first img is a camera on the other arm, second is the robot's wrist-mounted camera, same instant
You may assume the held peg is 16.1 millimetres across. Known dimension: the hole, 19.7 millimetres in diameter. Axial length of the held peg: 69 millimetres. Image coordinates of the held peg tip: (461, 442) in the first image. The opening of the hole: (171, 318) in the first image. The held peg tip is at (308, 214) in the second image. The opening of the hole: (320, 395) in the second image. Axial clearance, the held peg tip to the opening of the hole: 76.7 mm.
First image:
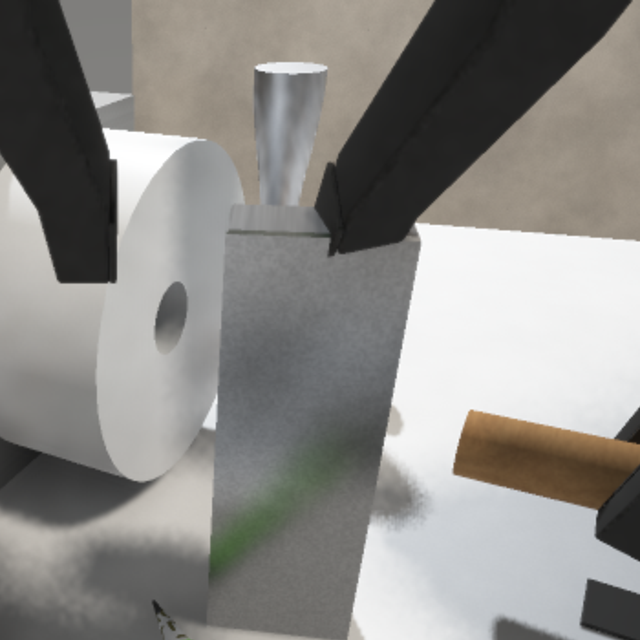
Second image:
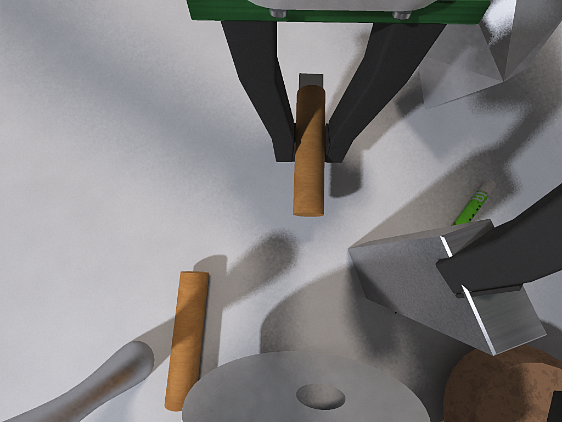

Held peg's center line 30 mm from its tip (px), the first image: (603, 474)
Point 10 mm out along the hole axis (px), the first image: (205, 325)
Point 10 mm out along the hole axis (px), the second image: (320, 368)
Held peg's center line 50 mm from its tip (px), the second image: (310, 125)
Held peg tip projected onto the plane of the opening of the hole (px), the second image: (309, 375)
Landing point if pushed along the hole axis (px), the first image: (174, 372)
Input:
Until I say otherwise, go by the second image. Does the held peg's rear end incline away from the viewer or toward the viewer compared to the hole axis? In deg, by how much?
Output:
Toward, 2°
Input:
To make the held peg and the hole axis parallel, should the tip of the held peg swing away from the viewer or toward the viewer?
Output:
Toward
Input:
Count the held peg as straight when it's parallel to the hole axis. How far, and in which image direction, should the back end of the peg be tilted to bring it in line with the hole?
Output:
2° to the left
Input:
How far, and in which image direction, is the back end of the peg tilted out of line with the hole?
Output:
2° to the right
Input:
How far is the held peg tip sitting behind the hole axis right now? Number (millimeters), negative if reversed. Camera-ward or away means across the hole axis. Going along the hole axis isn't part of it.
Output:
+16.9
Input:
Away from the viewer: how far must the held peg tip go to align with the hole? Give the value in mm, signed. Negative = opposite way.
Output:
-16.9
